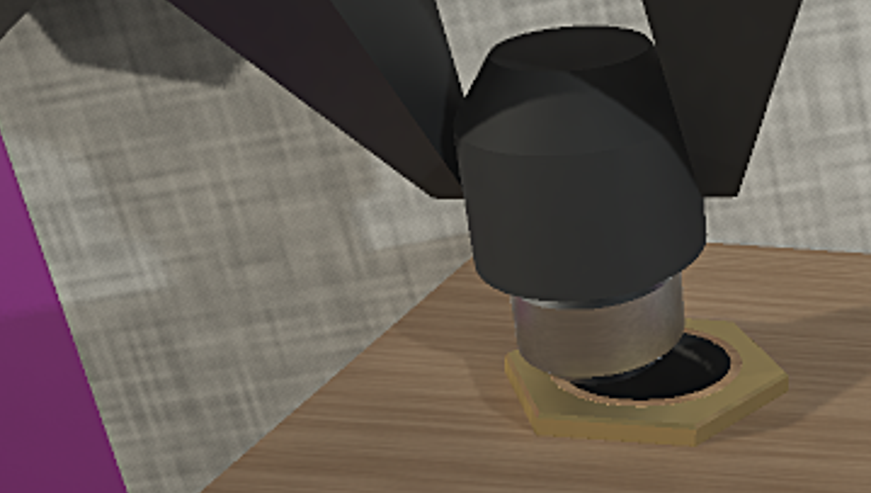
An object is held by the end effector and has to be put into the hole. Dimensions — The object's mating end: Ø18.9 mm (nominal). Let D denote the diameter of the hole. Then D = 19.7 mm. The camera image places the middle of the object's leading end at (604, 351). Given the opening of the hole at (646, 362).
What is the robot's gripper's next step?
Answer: Tilt the object's rear end 6 degrees right and 8 degrees away from the camera, pivoting on its tip. Shift the object 5 mm right. Then guide it straight in.
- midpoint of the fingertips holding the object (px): (591, 181)
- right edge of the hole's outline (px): (730, 360)
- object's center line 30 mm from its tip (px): (577, 110)
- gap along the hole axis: 1 mm
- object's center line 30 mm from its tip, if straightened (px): (607, 99)
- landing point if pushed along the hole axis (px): (604, 362)
